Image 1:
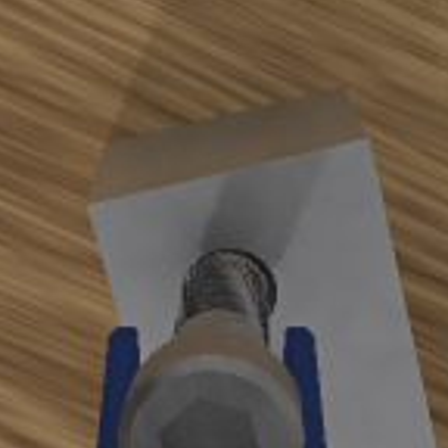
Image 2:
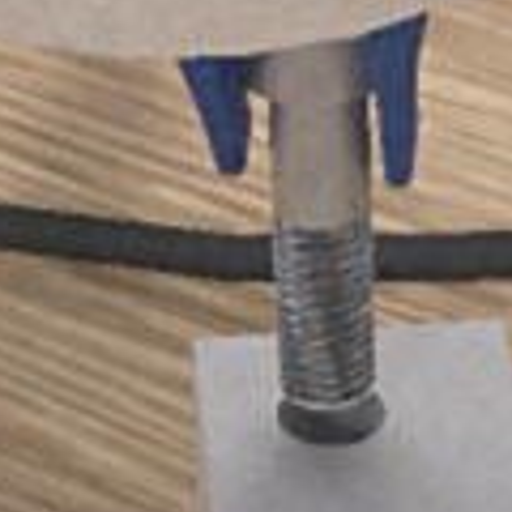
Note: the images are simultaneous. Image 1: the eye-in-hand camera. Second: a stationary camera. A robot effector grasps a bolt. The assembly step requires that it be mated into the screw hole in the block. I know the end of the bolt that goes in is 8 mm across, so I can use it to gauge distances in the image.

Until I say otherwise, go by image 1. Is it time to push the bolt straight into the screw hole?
Not yet. Tilt the bolt's rear end 2 degrees right and 4 degrees away from the camera, pivoting on its leading end. Move the bolt 0.9 mm away from the camera. Then push it straight in.
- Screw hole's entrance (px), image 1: (229, 293)
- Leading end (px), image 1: (225, 292)
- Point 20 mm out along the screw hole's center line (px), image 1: (232, 385)
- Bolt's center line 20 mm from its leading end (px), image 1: (217, 369)
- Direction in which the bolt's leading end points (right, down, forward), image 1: [0.04, -0.24, 0.97]
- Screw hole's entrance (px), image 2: (331, 413)
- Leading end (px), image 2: (327, 386)
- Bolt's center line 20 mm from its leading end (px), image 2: (320, 170)
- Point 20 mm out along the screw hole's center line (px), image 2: (332, 209)
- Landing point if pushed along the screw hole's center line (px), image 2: (327, 405)
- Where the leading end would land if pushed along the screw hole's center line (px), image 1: (225, 284)
